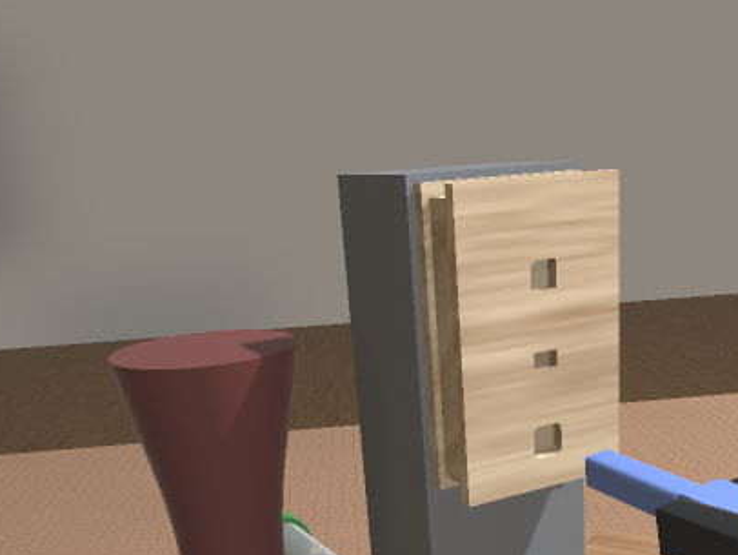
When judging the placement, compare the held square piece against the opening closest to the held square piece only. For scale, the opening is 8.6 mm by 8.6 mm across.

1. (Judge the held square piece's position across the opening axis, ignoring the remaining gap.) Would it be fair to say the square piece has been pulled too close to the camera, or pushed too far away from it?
pulled
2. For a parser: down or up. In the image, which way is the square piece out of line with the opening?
down
